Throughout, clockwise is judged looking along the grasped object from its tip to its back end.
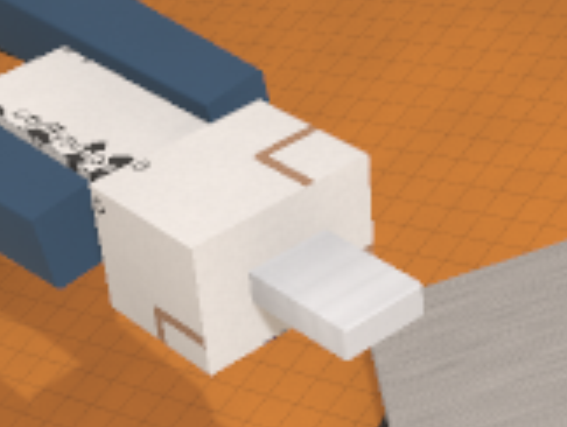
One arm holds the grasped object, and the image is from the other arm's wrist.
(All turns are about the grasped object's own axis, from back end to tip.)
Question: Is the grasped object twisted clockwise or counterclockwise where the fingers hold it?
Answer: Clockwise
